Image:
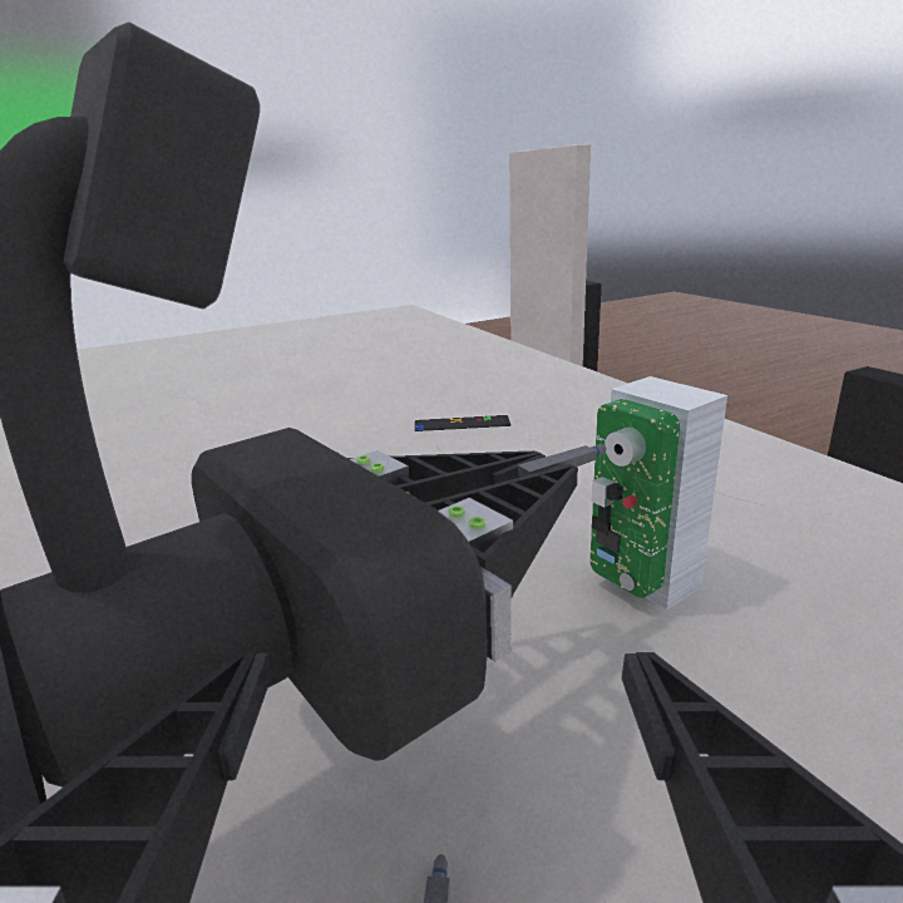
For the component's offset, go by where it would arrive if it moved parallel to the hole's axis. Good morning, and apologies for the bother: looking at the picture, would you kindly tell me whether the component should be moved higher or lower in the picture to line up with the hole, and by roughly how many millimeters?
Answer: Lower, by 2.2 mm
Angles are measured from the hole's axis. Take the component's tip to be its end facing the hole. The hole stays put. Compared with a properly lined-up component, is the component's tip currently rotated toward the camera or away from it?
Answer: The tip is rotated 5° toward the camera.
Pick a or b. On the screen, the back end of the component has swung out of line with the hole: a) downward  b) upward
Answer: b
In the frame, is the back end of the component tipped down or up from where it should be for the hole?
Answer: up
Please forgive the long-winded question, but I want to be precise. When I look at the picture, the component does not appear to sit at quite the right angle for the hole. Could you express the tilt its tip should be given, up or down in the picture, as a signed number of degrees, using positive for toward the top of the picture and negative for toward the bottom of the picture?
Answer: +3°
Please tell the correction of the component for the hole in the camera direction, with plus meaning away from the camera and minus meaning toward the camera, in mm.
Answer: +2.2 mm
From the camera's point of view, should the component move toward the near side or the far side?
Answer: Toward the far side.
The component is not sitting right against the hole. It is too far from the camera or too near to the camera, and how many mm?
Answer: Too near to the camera, by 2.2 mm.
